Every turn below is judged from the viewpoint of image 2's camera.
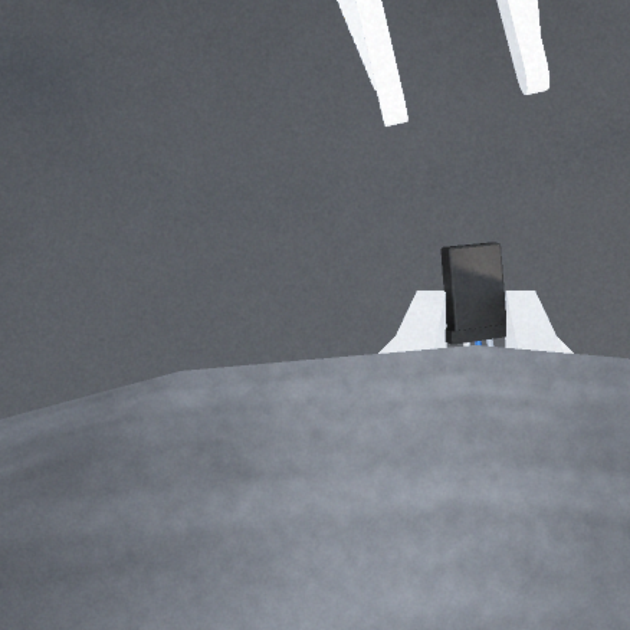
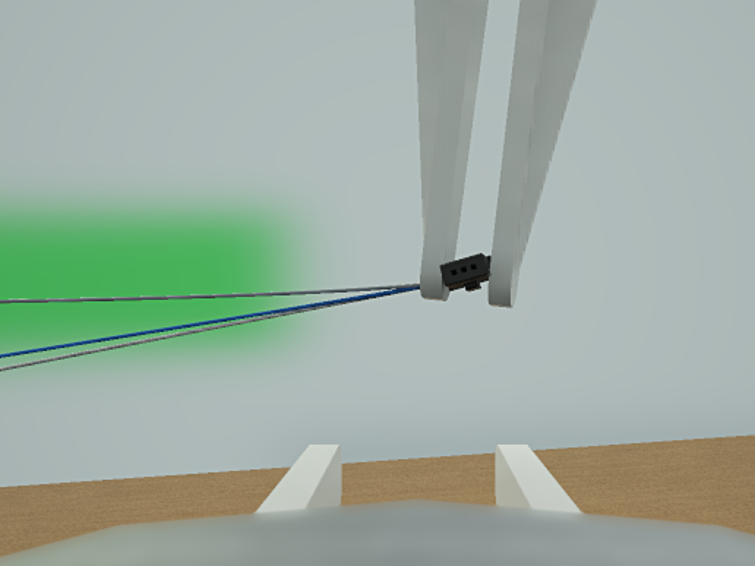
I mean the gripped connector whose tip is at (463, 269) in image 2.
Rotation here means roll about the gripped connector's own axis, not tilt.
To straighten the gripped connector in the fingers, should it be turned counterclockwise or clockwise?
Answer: Clockwise
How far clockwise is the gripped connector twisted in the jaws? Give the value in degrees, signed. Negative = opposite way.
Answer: -22
